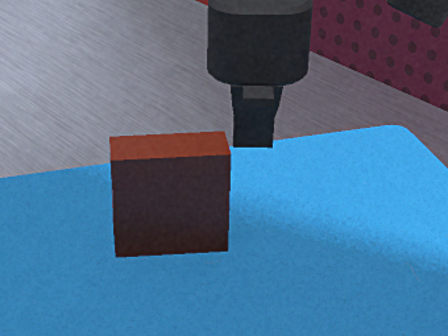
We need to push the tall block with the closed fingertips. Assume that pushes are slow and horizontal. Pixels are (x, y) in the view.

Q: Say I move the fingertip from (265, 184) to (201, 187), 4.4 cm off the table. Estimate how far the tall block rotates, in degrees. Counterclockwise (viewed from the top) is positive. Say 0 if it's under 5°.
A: -10
